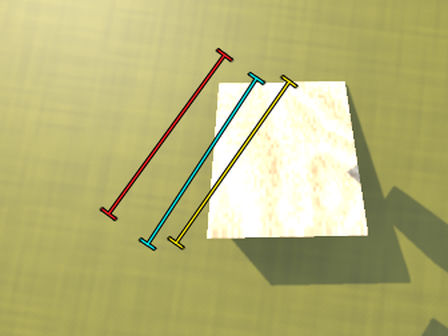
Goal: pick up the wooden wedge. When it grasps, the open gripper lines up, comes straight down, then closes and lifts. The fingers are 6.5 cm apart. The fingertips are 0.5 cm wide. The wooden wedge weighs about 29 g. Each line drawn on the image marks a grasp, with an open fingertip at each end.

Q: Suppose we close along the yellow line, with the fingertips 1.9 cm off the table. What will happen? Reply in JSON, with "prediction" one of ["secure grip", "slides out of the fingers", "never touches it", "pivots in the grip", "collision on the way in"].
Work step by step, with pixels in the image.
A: Open fingertips: (176, 243) and (289, 81)
Way in: clear.
The fingers overlap it by 1.2 cm from their tips.
They meet a corner or a slope.
That's too steep for friction to hold.
Answer: {"prediction": "slides out of the fingers"}
